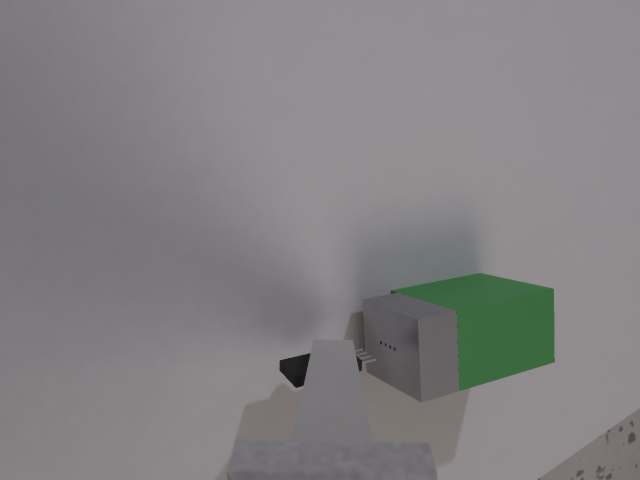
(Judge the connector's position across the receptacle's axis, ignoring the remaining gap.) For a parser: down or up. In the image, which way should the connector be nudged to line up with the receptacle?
up
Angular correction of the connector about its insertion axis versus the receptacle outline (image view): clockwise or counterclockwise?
counterclockwise
